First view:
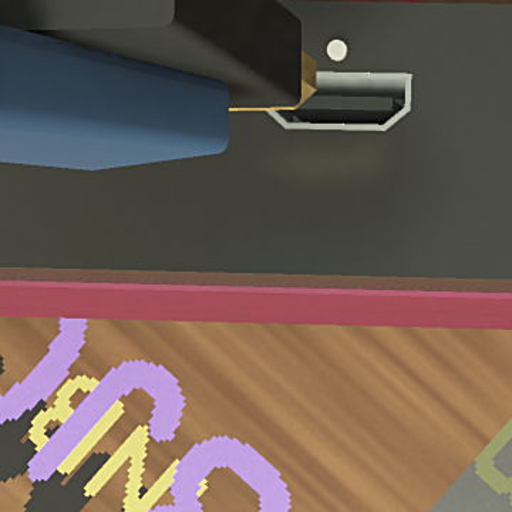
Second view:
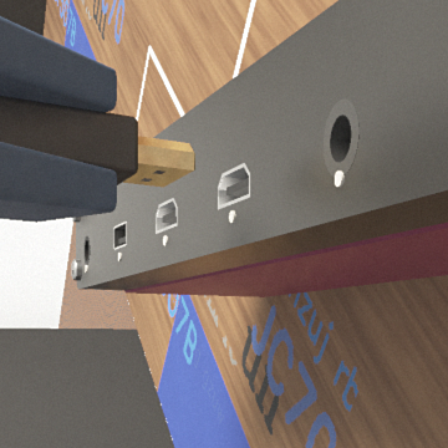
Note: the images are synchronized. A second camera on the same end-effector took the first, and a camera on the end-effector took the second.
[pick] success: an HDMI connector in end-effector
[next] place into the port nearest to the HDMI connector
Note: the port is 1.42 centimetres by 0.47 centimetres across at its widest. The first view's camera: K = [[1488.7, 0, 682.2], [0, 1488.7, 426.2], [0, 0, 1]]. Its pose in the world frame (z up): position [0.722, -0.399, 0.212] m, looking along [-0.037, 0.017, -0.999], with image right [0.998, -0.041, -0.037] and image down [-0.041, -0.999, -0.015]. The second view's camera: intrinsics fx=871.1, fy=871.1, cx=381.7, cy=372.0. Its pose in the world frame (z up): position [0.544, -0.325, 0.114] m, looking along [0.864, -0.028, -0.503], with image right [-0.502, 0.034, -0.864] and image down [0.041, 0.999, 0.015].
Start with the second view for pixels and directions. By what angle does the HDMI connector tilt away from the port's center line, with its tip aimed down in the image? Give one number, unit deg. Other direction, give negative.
1

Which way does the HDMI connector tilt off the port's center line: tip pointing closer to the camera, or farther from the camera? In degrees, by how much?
Farther, 2°

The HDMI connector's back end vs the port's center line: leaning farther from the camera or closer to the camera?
Closer

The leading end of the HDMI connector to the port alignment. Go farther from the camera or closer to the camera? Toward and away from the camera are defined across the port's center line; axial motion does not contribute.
Farther

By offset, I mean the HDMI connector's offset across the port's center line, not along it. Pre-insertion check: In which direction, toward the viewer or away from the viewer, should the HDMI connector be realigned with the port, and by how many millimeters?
Away from the viewer, 5.3 mm

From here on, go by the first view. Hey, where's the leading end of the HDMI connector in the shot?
[245, 87]

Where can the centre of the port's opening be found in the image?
[336, 100]

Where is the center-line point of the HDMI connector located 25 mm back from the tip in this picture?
[127, 15]

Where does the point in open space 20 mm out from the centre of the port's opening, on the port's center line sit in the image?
[275, 48]

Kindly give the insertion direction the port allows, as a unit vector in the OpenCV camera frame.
[0.04, 0.02, 1.00]

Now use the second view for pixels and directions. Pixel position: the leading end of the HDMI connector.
[179, 165]

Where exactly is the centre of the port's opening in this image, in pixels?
[233, 186]

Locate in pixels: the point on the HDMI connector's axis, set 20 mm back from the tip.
[44, 147]

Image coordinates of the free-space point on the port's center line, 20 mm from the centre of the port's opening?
[111, 174]

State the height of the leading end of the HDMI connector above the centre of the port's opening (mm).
10.9 mm

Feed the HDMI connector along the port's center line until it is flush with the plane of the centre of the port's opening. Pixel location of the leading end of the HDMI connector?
[245, 172]

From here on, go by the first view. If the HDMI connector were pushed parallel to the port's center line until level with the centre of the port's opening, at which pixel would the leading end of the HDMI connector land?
[280, 113]

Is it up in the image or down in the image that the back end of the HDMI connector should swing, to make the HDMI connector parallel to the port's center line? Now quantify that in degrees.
Up, 1°
